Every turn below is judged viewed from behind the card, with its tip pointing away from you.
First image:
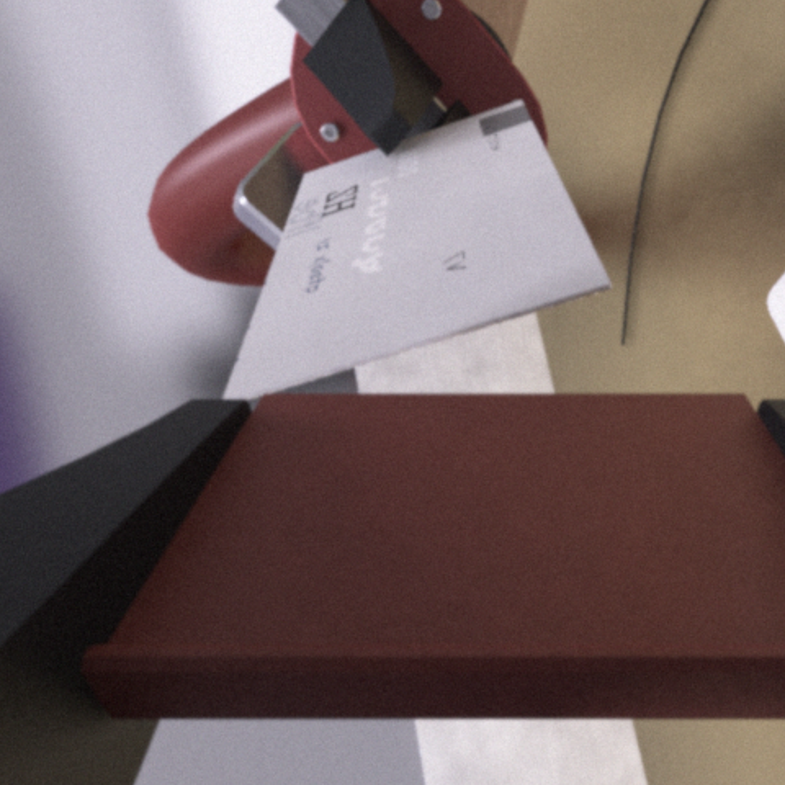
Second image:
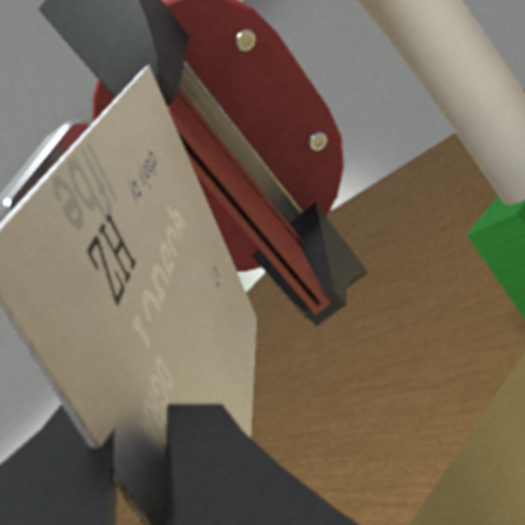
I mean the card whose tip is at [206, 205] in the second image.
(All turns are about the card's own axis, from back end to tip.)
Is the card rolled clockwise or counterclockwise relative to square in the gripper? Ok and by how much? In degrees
counterclockwise, 28 deg
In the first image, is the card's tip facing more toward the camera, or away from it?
toward
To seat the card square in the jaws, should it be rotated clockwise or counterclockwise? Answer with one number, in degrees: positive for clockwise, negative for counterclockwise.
28
